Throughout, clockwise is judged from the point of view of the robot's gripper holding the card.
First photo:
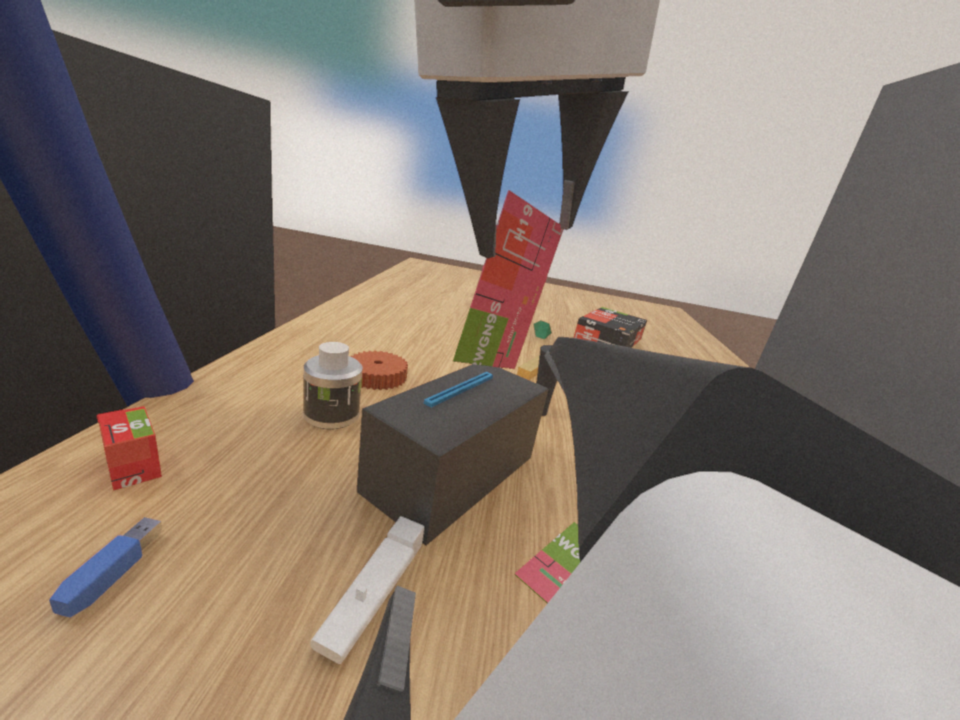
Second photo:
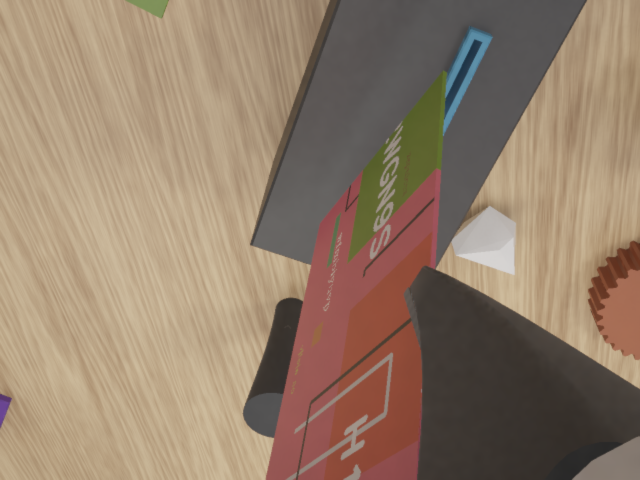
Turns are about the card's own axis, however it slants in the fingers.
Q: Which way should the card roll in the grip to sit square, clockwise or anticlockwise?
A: Clockwise
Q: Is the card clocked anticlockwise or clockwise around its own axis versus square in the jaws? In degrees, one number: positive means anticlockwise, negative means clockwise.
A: 2
